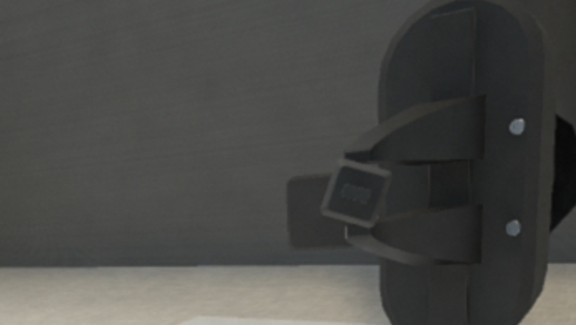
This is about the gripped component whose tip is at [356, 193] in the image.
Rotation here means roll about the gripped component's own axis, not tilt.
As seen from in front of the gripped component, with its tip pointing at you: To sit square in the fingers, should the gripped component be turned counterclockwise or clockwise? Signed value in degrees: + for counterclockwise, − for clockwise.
21

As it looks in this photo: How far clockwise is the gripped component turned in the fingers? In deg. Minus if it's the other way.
21
